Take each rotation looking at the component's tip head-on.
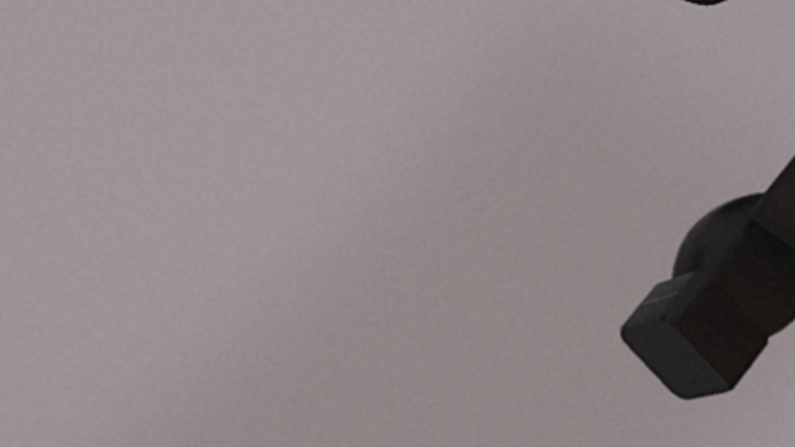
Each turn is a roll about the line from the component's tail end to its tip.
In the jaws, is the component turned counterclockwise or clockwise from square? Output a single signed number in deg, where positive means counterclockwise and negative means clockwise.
-20

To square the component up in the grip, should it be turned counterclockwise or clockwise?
Counterclockwise
